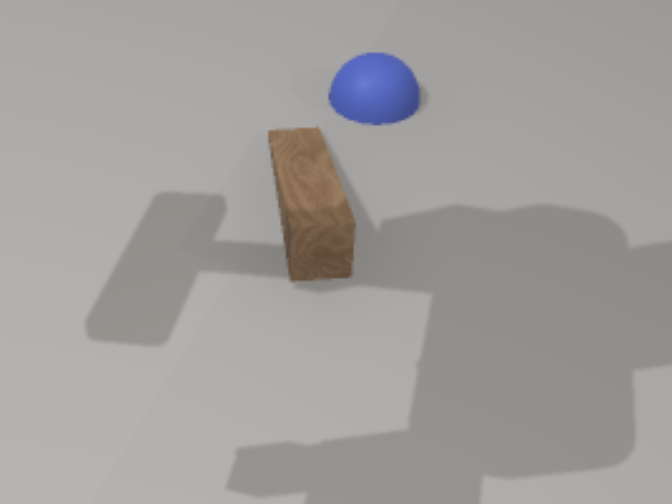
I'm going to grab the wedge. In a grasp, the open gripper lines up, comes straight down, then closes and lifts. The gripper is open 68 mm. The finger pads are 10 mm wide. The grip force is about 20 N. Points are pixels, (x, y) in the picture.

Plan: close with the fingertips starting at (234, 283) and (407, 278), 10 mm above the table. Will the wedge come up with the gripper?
No.
